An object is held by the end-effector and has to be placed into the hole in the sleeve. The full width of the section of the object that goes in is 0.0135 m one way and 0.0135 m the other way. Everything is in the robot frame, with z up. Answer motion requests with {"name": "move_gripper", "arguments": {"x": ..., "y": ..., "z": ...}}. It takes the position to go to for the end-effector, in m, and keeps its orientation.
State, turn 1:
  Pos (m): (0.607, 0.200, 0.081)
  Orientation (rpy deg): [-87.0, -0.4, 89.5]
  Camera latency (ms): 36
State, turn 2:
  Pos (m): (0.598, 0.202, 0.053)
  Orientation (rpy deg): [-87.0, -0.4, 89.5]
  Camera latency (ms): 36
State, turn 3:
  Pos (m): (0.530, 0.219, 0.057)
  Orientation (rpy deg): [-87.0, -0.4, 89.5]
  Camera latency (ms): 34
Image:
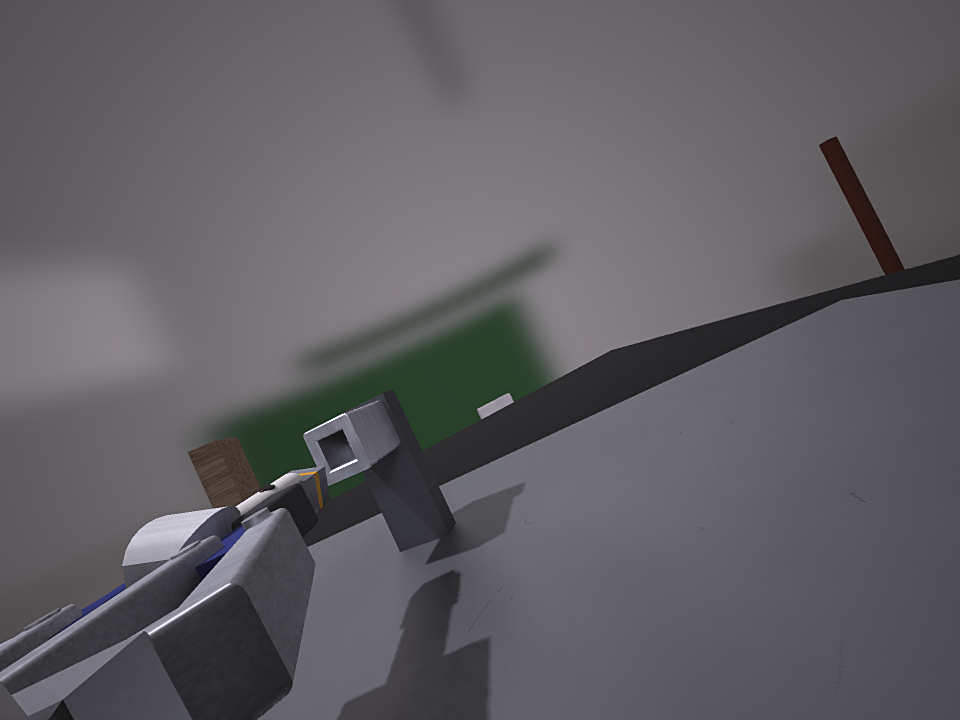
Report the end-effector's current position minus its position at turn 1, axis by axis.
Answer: (-0.077, 0.019, -0.024)
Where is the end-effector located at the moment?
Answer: (0.530, 0.219, 0.057)
